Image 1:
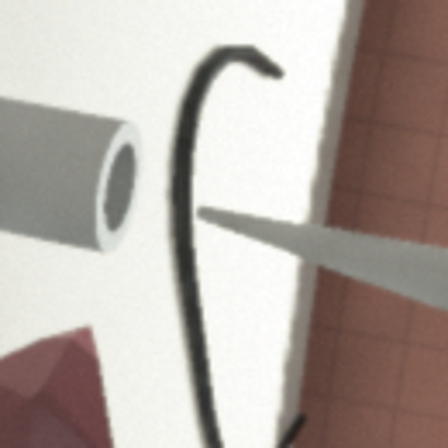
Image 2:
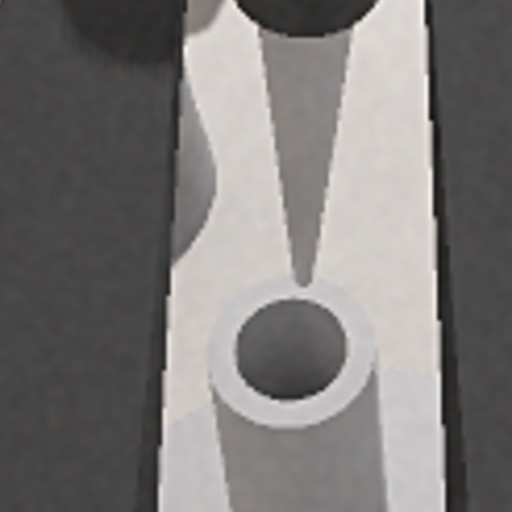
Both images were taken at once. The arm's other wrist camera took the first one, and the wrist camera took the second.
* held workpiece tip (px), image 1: [197, 211]
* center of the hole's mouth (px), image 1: [120, 187]
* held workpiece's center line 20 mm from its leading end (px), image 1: [345, 252]
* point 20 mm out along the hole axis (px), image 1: [267, 216]
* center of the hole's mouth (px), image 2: [290, 348]
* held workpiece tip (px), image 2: [303, 278]
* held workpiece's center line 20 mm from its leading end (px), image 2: [304, 151]
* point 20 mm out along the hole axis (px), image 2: [275, 223]
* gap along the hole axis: 10.5 mm
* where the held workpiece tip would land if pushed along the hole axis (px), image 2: [310, 342]
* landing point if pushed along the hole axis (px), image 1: [122, 197]

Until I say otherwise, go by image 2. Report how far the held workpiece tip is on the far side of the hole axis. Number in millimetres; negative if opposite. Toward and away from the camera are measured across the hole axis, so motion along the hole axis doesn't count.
0.4

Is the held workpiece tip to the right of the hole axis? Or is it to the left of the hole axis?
right

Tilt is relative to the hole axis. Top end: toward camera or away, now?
toward
